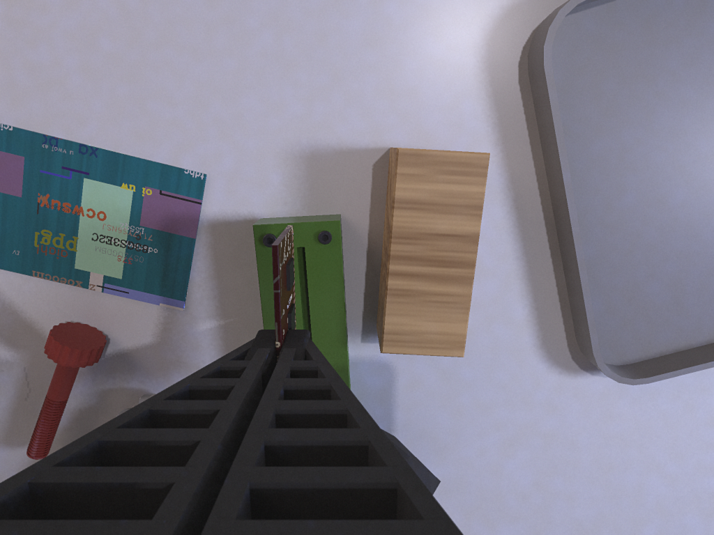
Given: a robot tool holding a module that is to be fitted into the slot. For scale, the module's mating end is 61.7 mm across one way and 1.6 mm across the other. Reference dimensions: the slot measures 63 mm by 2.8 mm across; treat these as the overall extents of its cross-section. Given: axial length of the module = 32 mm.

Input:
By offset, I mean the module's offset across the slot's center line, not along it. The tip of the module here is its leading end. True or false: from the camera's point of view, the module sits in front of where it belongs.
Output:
True
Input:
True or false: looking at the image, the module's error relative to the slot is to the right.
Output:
False
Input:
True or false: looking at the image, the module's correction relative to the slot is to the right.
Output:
True
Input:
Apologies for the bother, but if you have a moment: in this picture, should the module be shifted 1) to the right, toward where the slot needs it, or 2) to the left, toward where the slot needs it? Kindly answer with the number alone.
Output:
1
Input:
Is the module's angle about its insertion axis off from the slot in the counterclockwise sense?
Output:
No.
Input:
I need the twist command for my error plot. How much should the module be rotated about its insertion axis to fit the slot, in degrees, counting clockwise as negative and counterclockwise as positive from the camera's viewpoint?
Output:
3.0°
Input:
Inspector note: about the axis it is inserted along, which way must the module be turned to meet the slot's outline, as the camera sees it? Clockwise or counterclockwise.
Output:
counterclockwise
